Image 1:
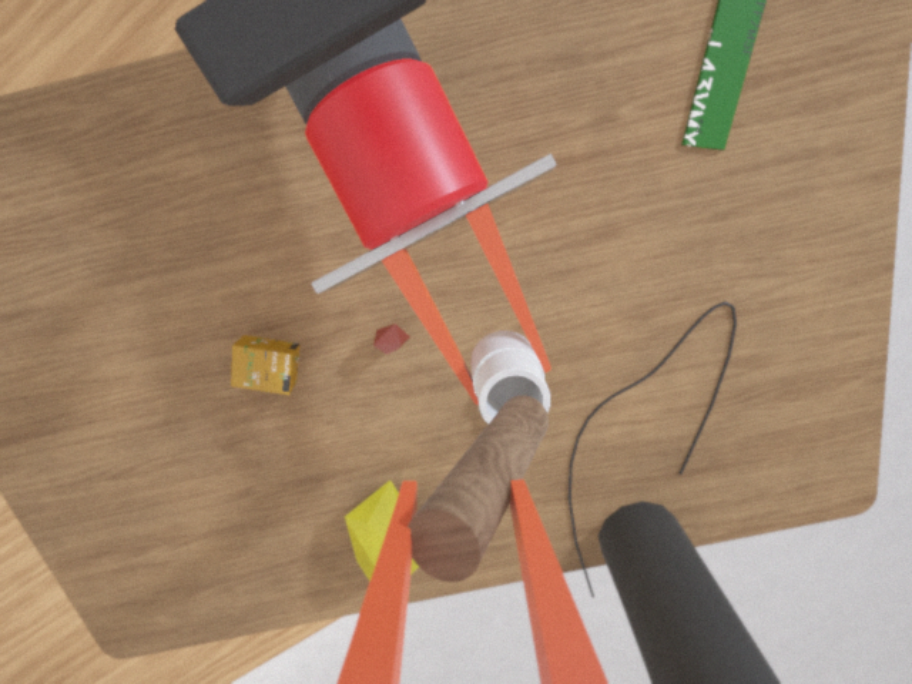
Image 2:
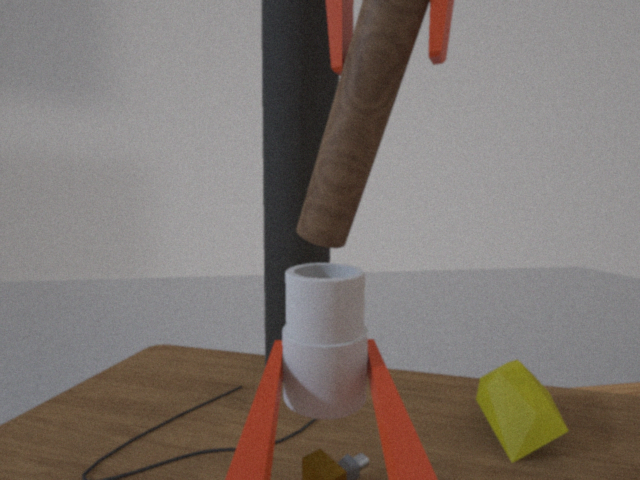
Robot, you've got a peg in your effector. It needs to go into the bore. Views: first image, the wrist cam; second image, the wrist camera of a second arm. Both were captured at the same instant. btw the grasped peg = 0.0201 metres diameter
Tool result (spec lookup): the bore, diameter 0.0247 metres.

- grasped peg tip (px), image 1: [524, 418]
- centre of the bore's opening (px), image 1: [514, 402]
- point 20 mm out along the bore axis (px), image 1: [520, 423]
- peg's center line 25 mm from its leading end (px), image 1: [508, 442]
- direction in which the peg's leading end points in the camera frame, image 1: [0.35, -0.22, 0.91]
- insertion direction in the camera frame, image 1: [-0.01, -0.31, 0.95]
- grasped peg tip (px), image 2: [321, 236]
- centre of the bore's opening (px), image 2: [325, 270]
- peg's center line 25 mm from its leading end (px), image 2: [340, 175]
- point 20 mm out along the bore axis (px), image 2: [325, 219]
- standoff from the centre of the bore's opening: 13.3 mm
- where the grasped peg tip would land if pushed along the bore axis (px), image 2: [321, 269]
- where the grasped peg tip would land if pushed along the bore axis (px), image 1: [520, 405]
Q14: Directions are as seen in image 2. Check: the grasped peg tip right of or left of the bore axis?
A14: left
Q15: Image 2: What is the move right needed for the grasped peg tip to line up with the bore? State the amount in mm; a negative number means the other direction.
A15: 1.6
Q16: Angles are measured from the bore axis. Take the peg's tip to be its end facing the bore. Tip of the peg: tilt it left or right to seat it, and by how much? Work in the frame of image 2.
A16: Right by 16.5°
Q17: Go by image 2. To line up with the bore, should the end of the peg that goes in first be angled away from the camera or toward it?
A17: toward
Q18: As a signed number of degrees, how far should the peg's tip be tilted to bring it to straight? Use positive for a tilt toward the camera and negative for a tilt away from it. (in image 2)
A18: +13.6°
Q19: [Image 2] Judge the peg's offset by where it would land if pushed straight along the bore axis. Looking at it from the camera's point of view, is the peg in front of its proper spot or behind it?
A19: behind
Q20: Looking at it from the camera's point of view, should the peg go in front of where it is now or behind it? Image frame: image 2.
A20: front
